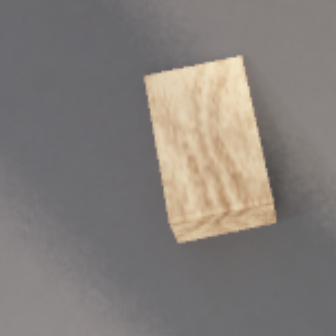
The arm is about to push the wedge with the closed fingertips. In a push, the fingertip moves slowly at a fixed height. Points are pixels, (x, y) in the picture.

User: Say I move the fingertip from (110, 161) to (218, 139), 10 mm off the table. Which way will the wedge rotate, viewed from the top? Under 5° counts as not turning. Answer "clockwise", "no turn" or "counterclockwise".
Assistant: clockwise
